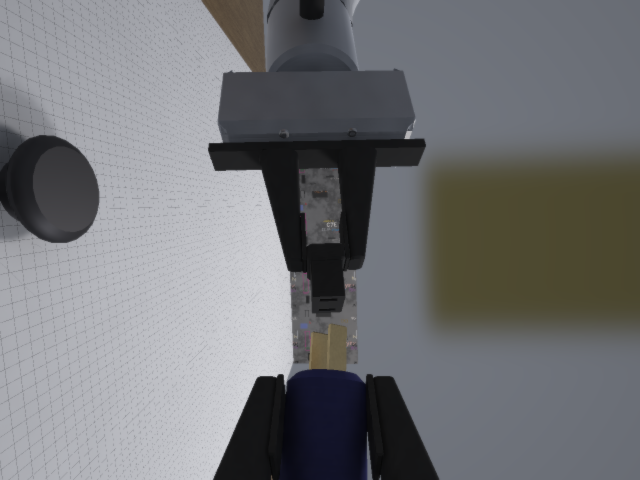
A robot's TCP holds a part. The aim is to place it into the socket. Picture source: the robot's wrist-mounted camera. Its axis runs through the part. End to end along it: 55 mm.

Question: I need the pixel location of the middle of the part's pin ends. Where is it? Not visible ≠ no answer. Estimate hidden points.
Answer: (328, 329)
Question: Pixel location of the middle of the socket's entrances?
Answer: (327, 305)
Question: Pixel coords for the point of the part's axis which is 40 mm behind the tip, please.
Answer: (322, 464)
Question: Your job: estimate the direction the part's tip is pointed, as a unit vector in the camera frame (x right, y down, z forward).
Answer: [0.06, -0.87, 0.49]
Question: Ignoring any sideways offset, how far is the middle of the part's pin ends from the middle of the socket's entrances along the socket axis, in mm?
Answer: 16.2 mm
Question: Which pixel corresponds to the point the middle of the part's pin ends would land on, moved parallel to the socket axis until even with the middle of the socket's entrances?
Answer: (325, 285)
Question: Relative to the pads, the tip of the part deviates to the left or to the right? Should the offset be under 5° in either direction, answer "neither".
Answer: neither
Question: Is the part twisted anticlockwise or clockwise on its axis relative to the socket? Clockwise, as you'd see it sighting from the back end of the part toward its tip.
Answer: clockwise
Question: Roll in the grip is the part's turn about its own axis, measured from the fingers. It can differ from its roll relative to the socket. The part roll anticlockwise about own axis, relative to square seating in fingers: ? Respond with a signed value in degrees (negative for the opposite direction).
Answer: -28.9
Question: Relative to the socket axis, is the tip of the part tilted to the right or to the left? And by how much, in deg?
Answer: right, 6.2°
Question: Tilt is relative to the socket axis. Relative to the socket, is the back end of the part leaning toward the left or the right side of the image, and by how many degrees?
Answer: Toward the left side, 6.2 degrees
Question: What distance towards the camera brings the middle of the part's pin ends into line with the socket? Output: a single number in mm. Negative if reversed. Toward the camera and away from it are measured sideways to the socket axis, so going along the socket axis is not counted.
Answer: -22.2
